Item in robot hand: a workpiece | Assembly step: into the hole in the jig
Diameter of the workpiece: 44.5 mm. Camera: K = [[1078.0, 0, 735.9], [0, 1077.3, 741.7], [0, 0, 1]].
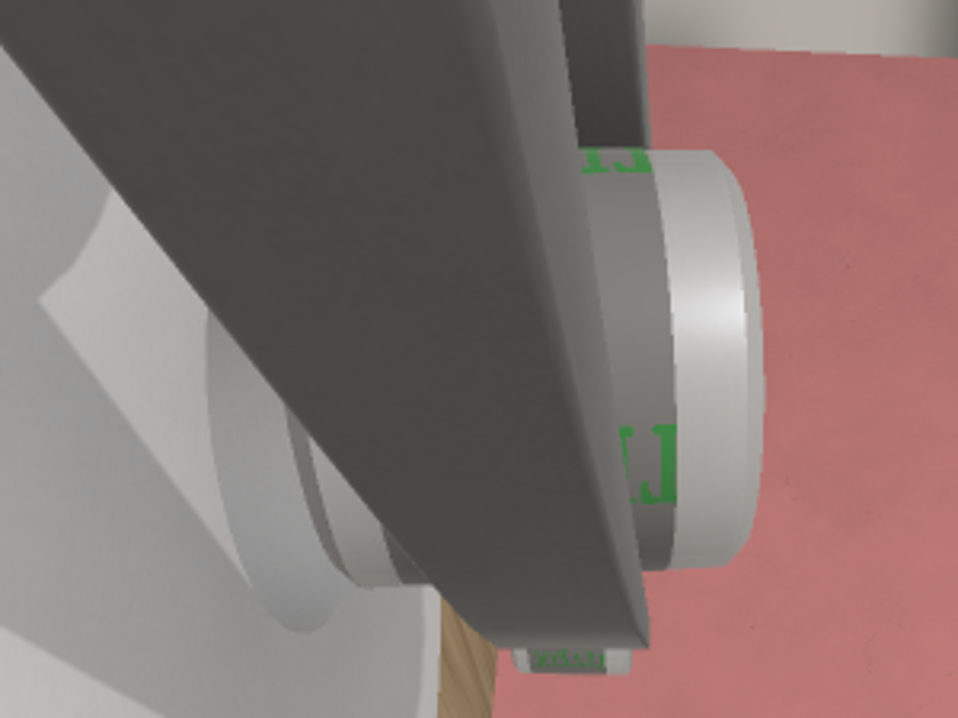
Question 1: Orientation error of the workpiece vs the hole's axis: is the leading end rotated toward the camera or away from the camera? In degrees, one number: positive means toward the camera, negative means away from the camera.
8
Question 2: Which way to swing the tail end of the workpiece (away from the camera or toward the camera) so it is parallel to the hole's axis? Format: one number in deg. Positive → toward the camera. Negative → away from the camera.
8
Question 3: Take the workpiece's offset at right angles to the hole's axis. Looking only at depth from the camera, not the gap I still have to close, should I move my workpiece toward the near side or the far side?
Toward the far side.
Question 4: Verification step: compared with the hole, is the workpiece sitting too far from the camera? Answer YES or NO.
NO
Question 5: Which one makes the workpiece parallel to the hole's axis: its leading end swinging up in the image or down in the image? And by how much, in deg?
Up, 4 deg
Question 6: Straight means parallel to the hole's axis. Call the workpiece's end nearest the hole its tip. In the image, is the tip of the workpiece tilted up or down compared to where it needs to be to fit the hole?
down
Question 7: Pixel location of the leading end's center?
[321, 383]
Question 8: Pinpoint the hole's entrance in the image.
[299, 424]
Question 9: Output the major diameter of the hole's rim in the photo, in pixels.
445 px
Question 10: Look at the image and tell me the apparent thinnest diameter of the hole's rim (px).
151 px
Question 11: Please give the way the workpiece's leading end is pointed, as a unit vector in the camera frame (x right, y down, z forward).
[-0.98, 0.09, -0.16]
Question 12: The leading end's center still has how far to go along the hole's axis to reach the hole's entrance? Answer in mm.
4.9 mm
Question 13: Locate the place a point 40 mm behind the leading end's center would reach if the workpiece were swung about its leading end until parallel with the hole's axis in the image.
[690, 394]
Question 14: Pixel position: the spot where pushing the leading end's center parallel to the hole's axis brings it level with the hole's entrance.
[275, 381]
